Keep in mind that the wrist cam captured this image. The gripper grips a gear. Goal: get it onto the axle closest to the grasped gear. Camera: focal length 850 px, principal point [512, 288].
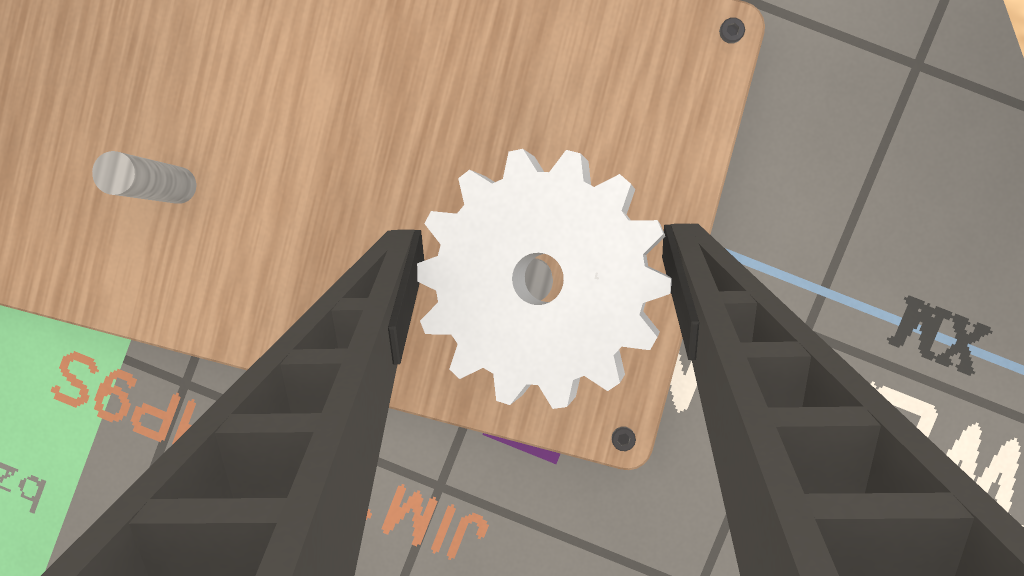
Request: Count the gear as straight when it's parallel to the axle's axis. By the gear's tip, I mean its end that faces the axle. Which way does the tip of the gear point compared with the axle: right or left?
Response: Right

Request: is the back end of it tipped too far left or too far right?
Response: left

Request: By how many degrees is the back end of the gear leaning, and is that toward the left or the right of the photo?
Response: 10°, toward the left.

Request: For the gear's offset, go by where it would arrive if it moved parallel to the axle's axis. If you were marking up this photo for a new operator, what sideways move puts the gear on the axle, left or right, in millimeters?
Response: Left, 2.6 mm

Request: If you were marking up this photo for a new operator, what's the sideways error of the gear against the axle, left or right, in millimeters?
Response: Right, 2.6 mm
